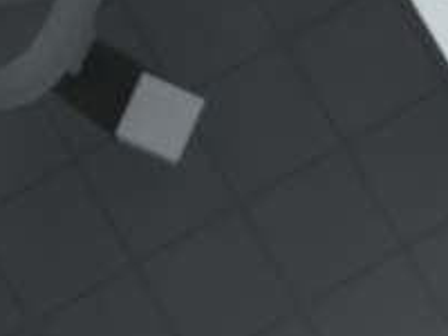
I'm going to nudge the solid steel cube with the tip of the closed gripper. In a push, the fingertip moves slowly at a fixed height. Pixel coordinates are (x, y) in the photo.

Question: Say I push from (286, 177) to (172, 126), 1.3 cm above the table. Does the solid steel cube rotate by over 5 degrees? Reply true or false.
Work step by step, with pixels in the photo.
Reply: In the photo, it goes mostly left.
The center of mass is at (159, 120).
The push's line passes through the center of mass.
Pushing left, through the center of mass, slides it with almost no turn.
Answer: false
